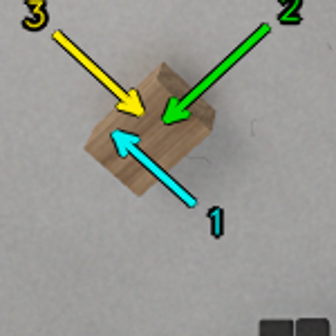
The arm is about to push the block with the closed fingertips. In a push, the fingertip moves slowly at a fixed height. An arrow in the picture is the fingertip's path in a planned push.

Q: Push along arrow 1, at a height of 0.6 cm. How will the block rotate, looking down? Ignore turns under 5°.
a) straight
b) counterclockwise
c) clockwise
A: c
